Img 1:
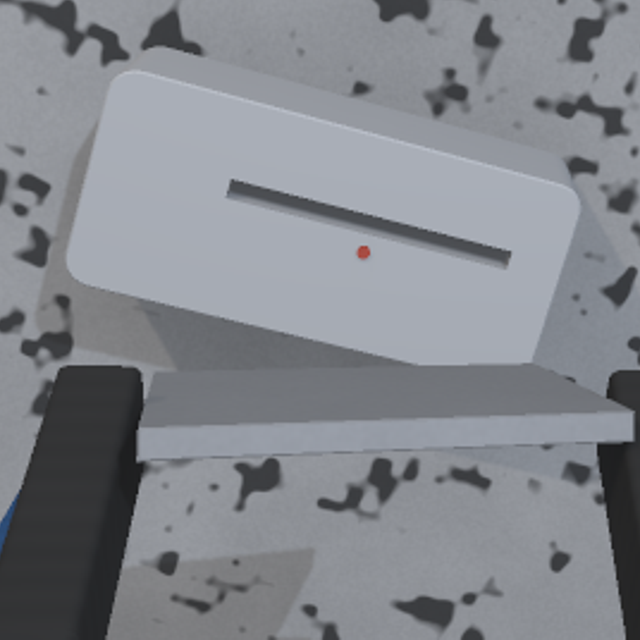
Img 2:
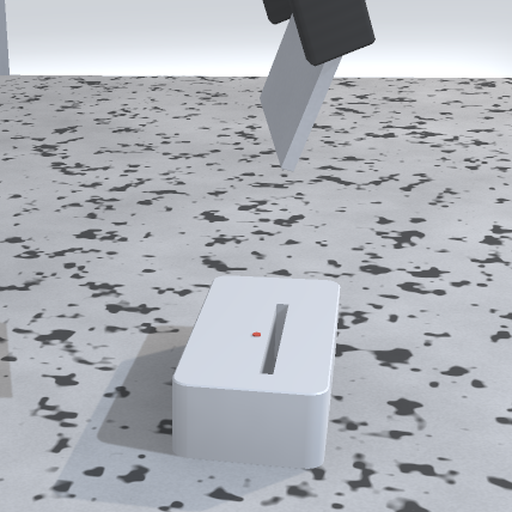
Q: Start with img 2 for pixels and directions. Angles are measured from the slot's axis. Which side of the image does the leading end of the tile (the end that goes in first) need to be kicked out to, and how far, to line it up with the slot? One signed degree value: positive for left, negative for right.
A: -19°

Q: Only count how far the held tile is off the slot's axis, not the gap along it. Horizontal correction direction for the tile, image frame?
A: right

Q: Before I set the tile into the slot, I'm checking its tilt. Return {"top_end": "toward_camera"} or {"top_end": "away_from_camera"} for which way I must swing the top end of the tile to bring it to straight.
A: {"top_end": "away_from_camera"}

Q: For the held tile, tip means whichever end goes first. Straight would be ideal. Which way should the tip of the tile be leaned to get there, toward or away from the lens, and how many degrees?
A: Toward the lens, 6°
